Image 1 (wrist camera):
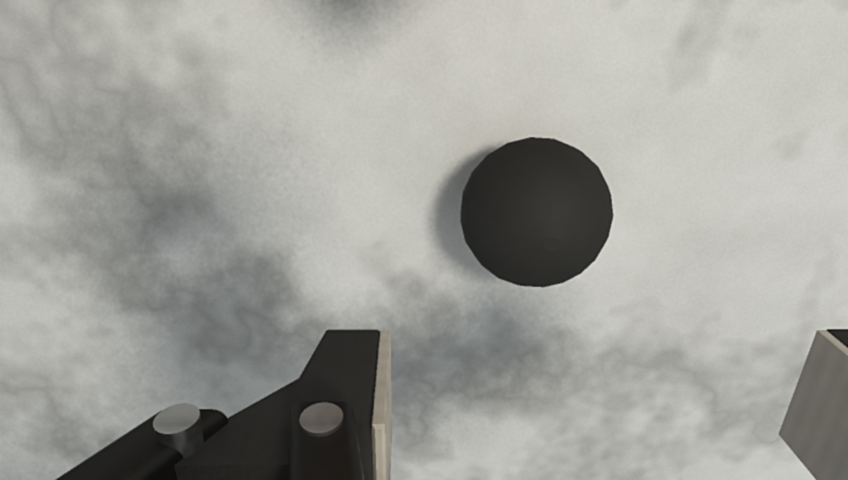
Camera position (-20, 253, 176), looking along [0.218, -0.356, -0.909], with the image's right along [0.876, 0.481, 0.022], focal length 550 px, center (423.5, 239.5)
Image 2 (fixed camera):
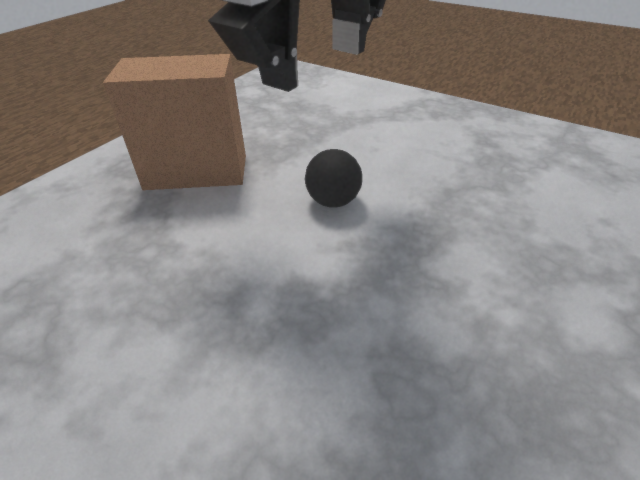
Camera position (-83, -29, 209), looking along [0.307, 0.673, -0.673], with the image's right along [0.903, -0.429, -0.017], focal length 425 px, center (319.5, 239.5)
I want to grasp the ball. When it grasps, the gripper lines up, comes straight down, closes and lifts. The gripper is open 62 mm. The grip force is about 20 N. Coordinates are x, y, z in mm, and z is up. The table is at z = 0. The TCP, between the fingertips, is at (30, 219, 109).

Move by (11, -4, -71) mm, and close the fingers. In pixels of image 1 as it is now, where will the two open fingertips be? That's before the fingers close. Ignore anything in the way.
(428, 239) and (651, 239)

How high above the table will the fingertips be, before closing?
38 mm

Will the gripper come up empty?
Yes.

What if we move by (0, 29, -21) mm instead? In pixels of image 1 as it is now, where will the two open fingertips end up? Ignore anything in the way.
(474, 180) and (838, 182)

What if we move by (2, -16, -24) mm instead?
(370, 367) and (675, 366)

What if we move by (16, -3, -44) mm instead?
(452, 295) and (717, 295)

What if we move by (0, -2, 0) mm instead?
(384, 390) and (784, 389)

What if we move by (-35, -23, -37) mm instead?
(201, 287) and (491, 287)

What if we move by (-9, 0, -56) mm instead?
(365, 217) and (621, 218)
